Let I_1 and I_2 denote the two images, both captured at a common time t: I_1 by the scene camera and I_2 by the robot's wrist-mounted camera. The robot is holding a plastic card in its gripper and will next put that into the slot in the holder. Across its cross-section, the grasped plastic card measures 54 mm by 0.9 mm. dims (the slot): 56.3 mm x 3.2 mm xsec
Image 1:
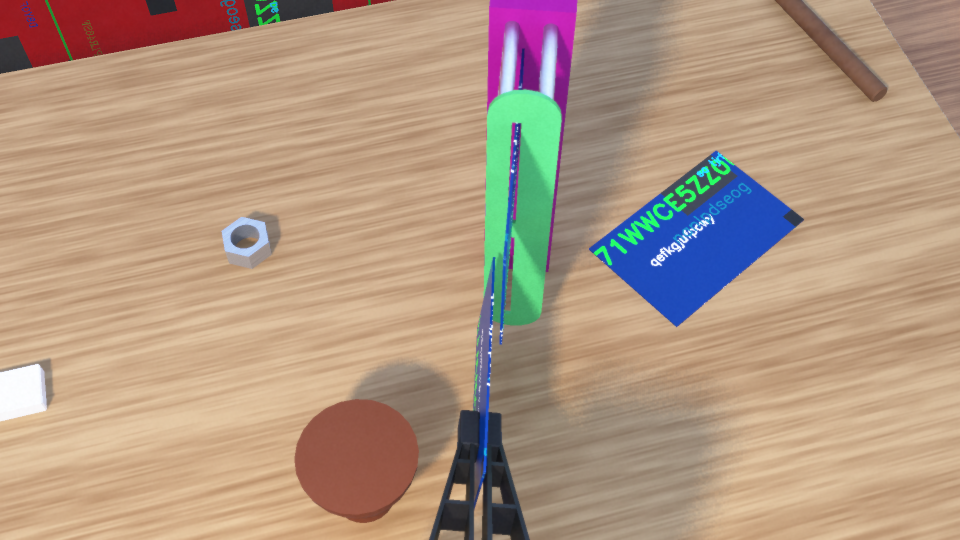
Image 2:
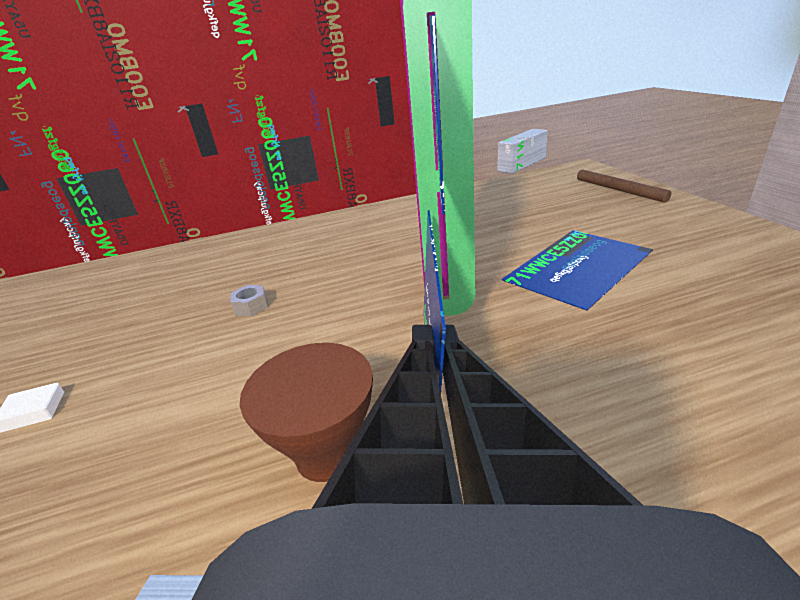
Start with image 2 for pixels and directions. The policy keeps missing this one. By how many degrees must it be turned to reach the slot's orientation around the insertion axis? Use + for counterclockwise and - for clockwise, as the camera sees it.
6.0°
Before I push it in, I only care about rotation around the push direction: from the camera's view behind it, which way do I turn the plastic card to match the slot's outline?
Counterclockwise
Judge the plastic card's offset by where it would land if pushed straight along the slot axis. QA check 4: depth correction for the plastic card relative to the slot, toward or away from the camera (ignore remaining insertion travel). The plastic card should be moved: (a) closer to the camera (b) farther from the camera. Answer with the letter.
a
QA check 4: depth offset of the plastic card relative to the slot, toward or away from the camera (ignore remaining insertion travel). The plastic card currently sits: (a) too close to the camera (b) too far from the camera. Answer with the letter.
b
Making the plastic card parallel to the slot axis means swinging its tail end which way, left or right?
left
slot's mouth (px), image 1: (508, 277)
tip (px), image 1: (485, 293)
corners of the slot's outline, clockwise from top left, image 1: (506, 236), (514, 237), (510, 314), (502, 313)
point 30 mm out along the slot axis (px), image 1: (502, 344)
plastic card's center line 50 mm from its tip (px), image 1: (480, 408)
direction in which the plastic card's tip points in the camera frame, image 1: [0.04, -0.84, 0.54]
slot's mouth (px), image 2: (443, 250)
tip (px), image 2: (426, 265)
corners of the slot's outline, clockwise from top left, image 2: (436, 191), (444, 191), (449, 300), (443, 301)
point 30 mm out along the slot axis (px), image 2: (446, 283)
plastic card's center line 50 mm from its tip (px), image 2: (432, 330)
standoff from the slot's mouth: 5.4 mm
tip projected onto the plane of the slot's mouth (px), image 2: (426, 260)
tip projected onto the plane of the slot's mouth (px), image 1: (486, 282)
